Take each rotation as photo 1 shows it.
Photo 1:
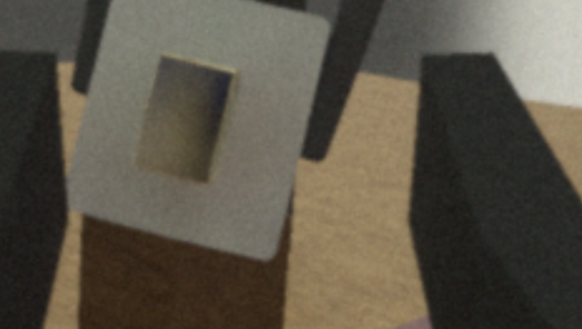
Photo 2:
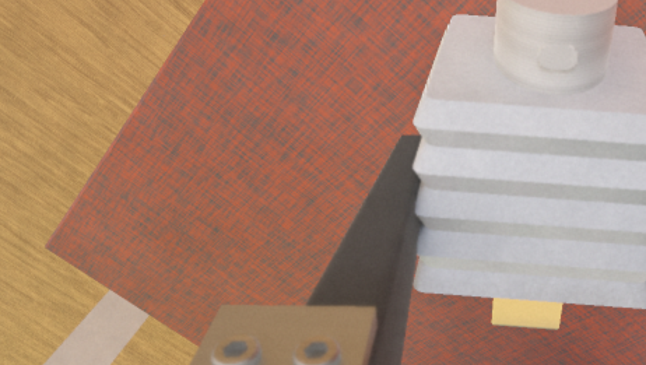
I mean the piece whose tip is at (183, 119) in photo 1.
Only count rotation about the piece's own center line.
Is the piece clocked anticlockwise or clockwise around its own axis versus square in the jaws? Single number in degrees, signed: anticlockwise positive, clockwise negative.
2

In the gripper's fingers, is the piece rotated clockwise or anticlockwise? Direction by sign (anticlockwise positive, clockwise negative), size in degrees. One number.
2

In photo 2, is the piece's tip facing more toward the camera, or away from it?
away
